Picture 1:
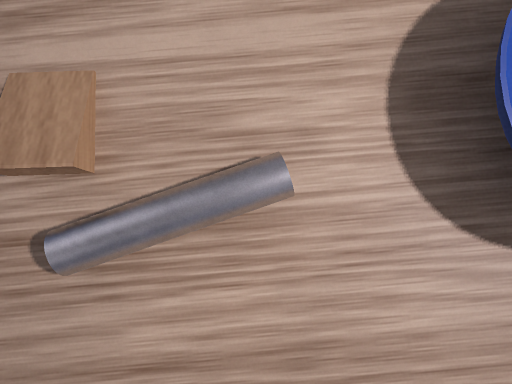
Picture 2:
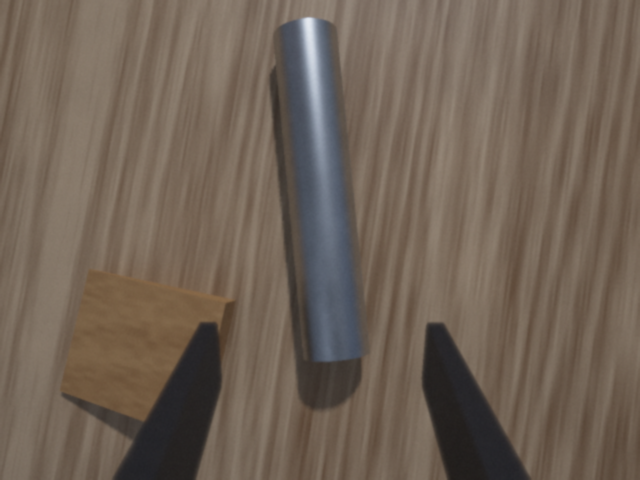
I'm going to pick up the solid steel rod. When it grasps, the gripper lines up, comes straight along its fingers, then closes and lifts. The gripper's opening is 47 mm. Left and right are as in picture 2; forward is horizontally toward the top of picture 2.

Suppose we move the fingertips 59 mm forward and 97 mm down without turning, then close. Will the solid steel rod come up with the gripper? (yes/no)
yes
